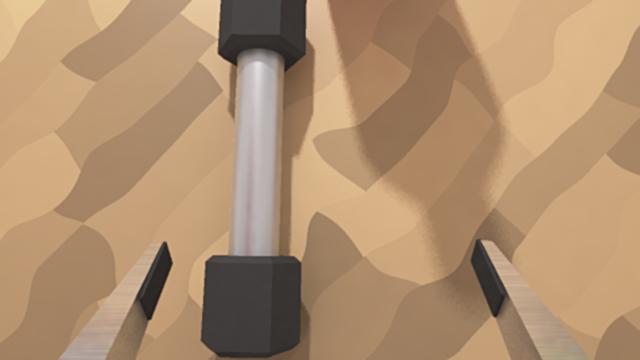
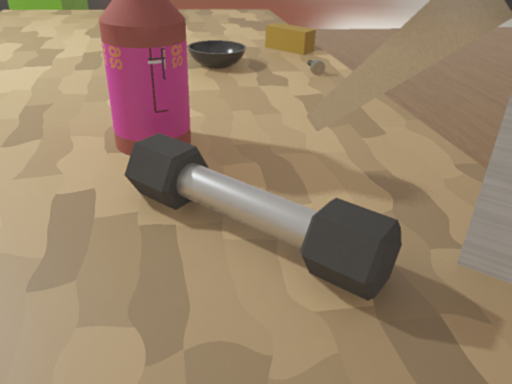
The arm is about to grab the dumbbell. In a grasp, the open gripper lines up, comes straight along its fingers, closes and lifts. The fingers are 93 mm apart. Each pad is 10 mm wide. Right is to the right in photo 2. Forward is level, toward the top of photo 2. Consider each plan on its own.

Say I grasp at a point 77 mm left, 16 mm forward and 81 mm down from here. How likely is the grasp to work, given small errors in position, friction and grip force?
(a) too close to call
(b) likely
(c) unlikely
b

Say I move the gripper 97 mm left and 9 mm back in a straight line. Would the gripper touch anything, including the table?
No.

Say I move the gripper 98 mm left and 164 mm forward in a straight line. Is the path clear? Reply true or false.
false
